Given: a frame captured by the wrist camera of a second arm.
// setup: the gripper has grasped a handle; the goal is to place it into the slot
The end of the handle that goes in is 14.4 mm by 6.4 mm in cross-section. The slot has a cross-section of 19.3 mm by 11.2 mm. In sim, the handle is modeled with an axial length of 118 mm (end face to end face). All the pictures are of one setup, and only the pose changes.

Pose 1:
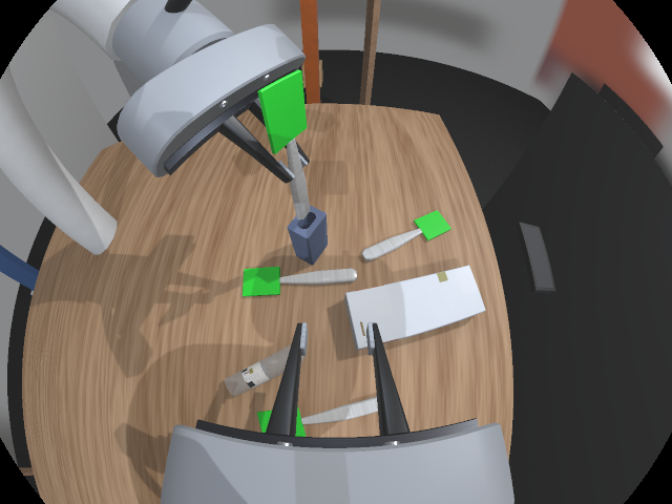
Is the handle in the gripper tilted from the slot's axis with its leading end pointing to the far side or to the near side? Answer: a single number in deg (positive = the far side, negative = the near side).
0
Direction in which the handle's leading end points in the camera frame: [0.00, 0.43, 0.90]

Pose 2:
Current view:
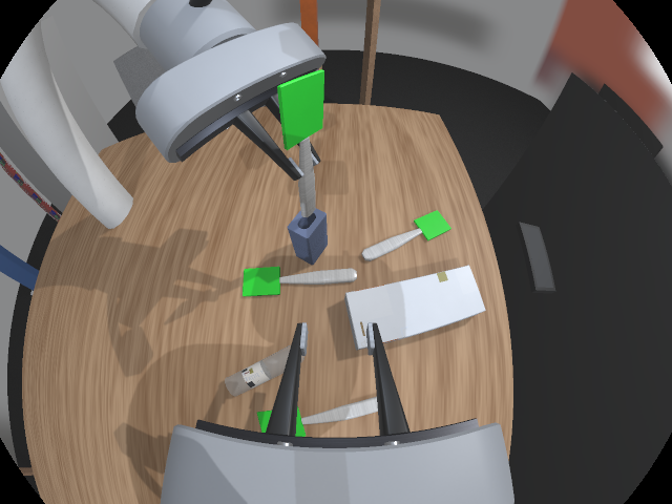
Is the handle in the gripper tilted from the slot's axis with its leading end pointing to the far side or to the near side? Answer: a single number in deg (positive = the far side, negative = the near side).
1
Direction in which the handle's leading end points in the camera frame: [-0.05, 0.43, 0.90]
